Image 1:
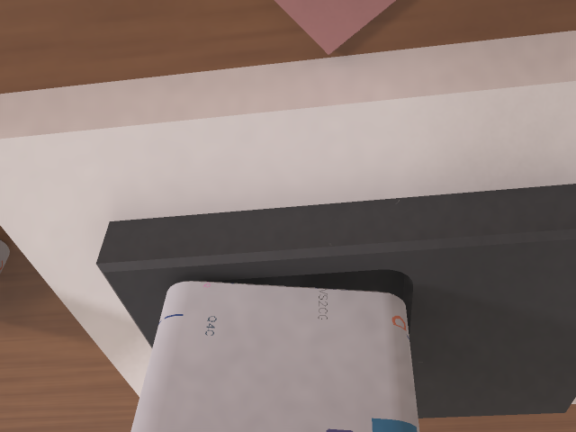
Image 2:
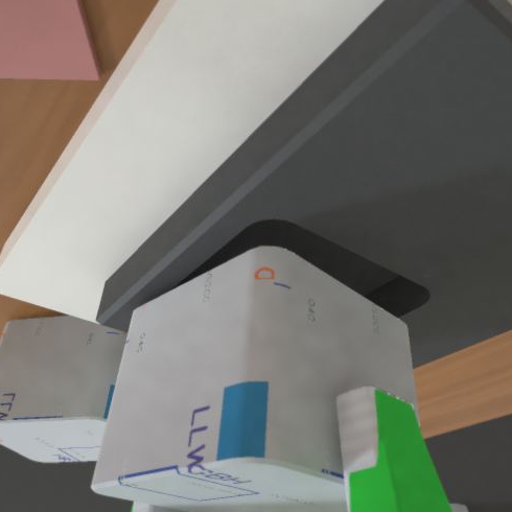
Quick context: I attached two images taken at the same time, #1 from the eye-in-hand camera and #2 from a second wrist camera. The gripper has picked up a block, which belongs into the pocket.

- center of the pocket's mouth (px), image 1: (302, 337)
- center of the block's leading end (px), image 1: (284, 345)
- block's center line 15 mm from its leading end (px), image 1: (280, 404)
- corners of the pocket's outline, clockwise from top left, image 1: (167, 283), (414, 267), (406, 379), (221, 388)
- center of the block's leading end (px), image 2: (269, 320)
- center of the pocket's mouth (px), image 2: (287, 304)
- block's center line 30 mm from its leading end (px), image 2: (262, 449)
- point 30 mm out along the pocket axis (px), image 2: (289, 428)
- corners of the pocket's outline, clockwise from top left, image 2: (142, 313), (266, 210), (442, 295), (301, 365)
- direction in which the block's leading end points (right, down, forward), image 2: [0.05, -0.77, 0.63]
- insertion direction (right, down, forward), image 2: [0.01, -0.76, 0.65]
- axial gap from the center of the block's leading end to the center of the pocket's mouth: 3.5 mm
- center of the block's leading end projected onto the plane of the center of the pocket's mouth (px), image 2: (269, 307)
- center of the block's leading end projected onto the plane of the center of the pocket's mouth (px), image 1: (284, 333)

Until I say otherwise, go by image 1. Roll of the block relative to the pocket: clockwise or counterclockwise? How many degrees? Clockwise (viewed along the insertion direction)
clockwise, 8°

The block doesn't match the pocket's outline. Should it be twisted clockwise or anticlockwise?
anticlockwise

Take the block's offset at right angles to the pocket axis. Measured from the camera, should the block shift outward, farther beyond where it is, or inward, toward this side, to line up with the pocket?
Outward

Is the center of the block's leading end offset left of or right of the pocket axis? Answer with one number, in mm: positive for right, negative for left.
-4.4

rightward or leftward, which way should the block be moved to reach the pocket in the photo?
rightward

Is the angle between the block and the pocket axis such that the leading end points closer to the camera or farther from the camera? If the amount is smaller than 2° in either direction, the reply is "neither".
neither

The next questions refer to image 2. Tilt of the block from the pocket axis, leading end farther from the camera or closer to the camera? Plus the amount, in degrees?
closer, 1°
